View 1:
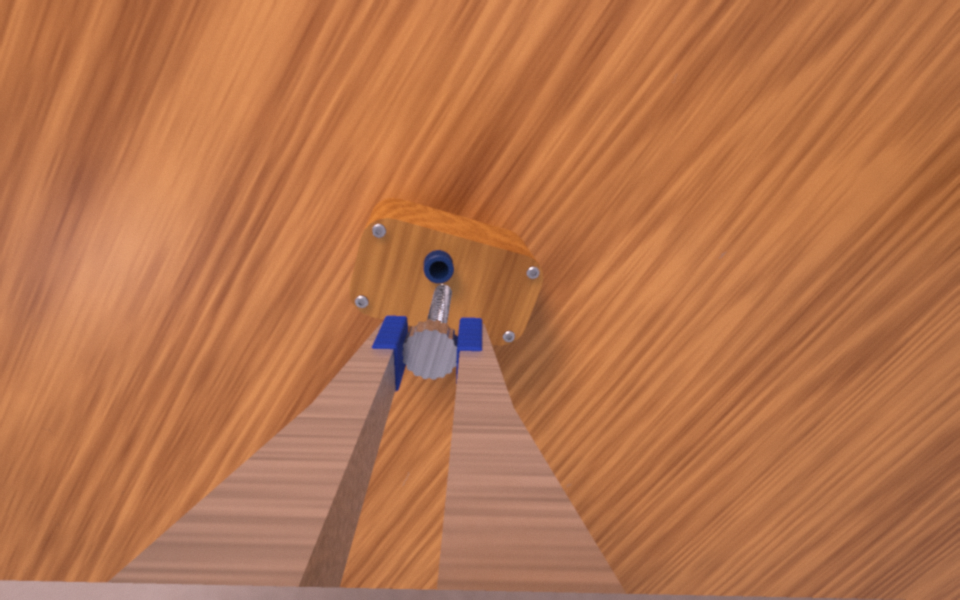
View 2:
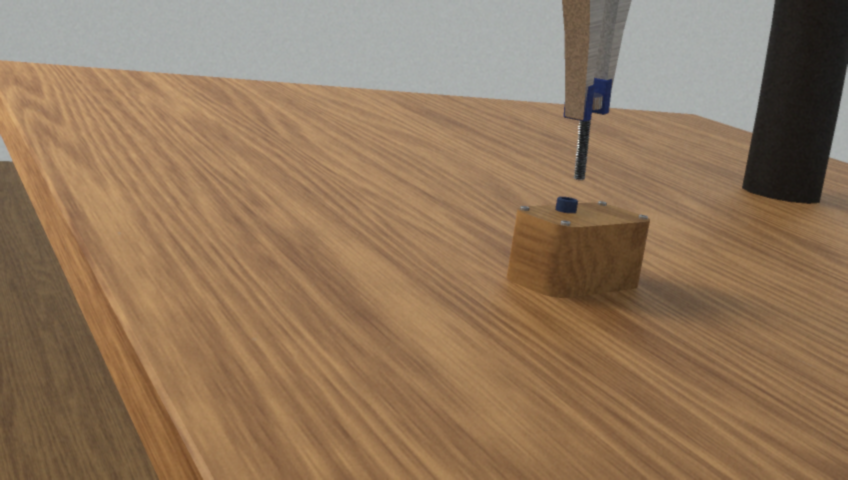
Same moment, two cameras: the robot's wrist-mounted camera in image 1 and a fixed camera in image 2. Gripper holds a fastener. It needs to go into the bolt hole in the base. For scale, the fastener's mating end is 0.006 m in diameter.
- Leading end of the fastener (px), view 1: (443, 292)
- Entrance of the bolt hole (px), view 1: (438, 270)
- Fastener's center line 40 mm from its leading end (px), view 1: (431, 349)
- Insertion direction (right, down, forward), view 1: [-0.11, -0.40, 0.91]
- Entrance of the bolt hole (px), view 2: (567, 198)
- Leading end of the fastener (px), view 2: (579, 178)
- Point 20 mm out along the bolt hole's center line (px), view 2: (574, 160)
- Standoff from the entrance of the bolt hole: 11 mm
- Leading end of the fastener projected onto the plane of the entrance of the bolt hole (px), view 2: (575, 200)
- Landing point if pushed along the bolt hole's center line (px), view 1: (441, 280)
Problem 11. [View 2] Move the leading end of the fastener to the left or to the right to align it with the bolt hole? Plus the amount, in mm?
Left, 4 mm
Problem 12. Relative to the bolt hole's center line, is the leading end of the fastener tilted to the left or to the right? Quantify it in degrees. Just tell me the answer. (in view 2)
Right, 4°
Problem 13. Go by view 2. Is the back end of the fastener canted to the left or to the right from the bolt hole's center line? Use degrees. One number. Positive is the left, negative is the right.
4
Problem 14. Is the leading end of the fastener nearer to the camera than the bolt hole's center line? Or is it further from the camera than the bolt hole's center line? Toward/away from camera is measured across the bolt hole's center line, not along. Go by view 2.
Nearer
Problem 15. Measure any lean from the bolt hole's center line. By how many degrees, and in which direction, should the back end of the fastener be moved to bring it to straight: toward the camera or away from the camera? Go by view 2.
6°, away from the camera
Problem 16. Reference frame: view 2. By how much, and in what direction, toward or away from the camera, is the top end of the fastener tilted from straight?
6° toward the camera
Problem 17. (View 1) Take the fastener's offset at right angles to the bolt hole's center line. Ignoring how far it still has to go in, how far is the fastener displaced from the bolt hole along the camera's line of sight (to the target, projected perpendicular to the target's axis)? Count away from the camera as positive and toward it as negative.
+4 mm
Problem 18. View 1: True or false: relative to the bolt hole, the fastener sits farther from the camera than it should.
True
